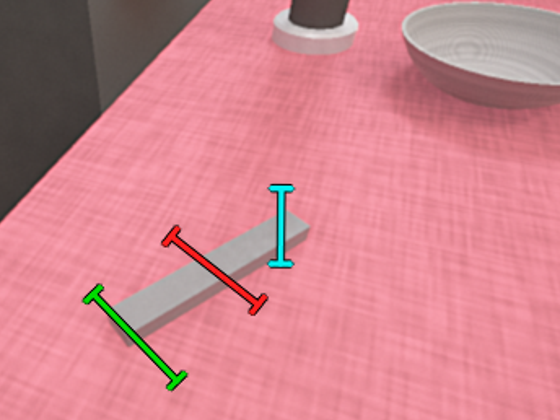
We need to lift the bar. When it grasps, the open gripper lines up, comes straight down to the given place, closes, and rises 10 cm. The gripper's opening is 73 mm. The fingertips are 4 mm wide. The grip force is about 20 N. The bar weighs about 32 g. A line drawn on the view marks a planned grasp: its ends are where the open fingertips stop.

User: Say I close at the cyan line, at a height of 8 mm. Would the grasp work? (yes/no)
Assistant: no
